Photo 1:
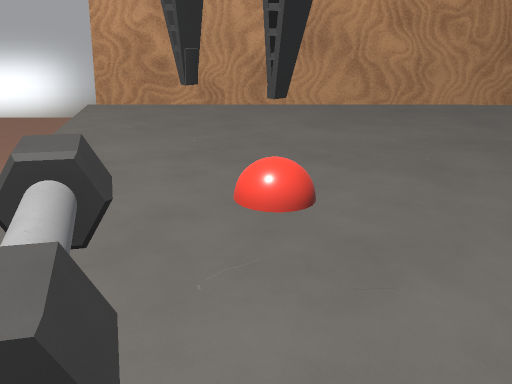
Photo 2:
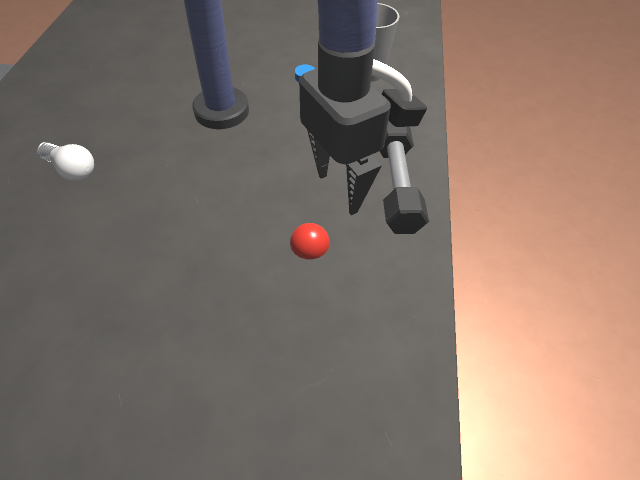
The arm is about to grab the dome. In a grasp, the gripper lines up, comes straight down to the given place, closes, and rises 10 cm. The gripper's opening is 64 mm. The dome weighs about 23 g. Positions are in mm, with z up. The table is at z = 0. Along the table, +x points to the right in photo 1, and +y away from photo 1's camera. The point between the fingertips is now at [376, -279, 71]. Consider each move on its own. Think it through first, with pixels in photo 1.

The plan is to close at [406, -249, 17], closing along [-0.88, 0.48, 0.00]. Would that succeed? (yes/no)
Open fingertips: [235, 165] and [327, 180]
Their height above the table: 17 mm
Way in: clear.
The fingers overlap it by 9 mm from their tips.
They meet a corner or a slope.
That's too steep for friction to hold.
Answer: no

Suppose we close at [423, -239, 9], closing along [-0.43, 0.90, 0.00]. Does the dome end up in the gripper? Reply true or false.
Open fingertips: [280, 168] and [331, 195]
Their height above the table: 9 mm
Way in: clear.
The fingers overlap it by 11 mm from their tips.
They meet a corner or a slope.
That's too steep for friction to hold.
Answer: false

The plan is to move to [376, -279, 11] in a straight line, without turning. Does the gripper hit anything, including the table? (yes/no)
Path of the gripper's tip: [229, 90] to [229, 195]
Height above the table: 71 mm to 11 mm
Nothing is in the way.
Answer: no
